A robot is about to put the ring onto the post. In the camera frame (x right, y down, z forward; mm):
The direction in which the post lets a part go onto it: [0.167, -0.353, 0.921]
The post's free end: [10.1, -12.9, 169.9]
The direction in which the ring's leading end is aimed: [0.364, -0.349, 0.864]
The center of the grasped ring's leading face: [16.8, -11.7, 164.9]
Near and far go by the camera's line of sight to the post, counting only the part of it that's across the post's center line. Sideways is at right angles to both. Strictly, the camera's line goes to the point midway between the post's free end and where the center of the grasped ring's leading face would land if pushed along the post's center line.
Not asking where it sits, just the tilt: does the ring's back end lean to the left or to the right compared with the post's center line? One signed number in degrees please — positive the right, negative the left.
-11
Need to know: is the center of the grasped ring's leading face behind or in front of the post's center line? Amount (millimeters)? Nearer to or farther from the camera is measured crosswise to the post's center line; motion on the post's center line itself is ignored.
In front, 2.7 mm
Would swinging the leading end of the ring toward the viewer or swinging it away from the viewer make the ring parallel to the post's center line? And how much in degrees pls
Away, 4°
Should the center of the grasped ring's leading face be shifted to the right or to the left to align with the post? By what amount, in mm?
Left, 7.0 mm
